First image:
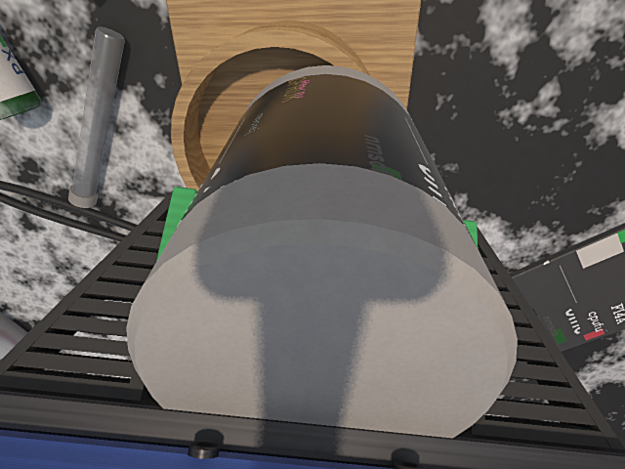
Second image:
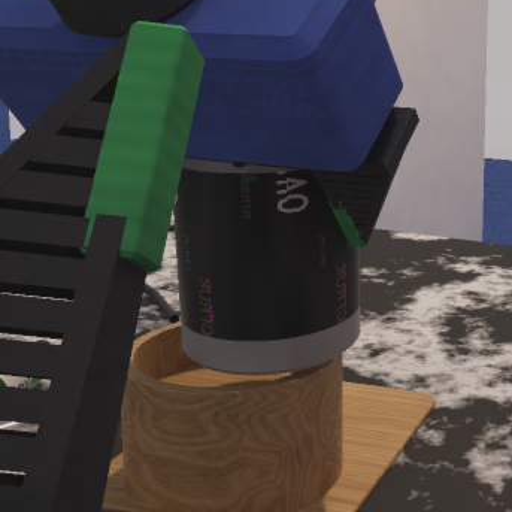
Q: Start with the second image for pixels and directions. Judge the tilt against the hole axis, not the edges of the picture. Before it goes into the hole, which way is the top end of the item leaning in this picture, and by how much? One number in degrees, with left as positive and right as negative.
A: 1.9°
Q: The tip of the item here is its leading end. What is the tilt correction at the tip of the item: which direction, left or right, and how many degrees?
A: Left, 1.9°
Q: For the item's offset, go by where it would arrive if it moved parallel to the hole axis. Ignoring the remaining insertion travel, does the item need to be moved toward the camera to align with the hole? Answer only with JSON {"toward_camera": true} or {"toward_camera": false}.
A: {"toward_camera": false}
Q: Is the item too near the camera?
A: Yes
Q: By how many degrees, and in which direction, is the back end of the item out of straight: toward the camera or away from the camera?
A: 2.5°, toward the camera
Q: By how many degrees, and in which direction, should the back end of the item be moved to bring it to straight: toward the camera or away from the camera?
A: 2.5°, away from the camera
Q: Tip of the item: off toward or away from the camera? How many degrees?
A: Away, 2.5°
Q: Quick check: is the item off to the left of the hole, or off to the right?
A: It's off to the right.
